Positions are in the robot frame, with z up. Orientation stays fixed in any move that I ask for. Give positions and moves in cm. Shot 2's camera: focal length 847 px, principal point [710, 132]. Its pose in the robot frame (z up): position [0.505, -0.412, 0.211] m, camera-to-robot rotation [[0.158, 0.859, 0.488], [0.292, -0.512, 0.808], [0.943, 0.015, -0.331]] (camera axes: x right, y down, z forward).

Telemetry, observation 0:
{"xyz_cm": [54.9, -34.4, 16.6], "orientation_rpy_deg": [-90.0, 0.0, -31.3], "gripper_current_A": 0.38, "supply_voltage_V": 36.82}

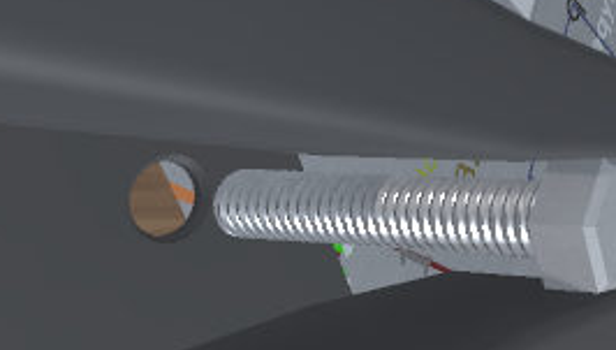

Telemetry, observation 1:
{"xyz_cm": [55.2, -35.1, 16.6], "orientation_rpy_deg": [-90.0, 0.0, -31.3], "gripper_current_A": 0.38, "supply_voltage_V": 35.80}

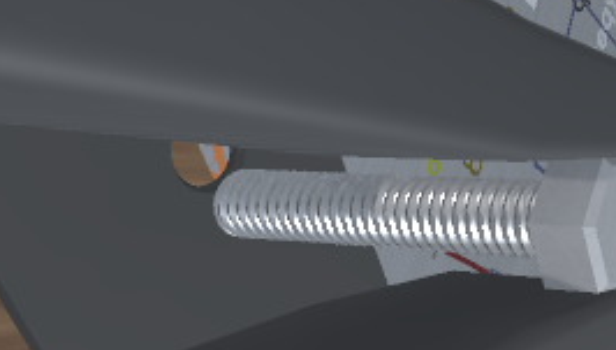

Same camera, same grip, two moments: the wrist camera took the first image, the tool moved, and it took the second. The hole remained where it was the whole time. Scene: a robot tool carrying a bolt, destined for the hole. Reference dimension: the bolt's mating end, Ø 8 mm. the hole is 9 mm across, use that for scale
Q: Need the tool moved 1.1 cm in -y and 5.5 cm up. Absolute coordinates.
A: [55.2, -36.2, 22.1]
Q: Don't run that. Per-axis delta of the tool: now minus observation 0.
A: [0.3, -0.7, 0.0]
